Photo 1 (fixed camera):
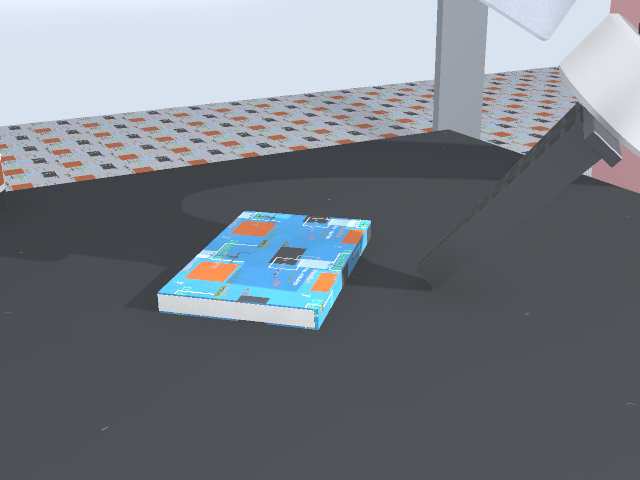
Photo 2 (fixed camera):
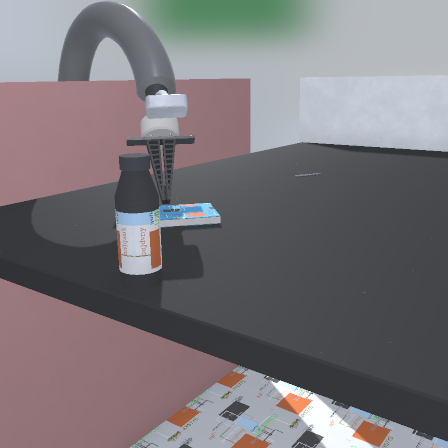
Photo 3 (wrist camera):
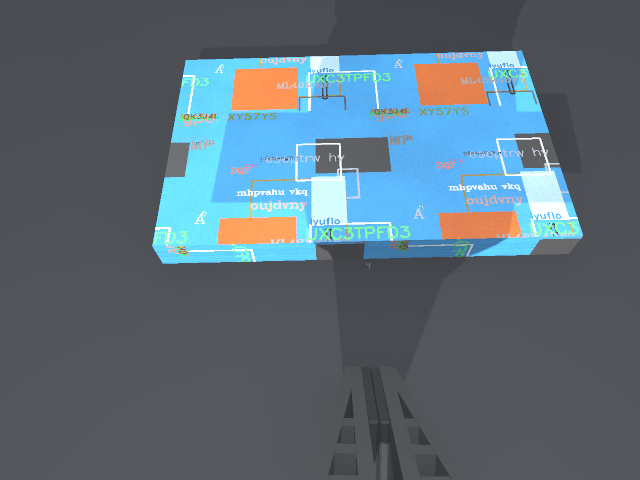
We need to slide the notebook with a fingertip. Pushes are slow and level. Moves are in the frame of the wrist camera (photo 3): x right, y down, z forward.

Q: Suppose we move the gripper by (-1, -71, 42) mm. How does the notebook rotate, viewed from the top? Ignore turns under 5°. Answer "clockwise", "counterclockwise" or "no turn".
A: no turn
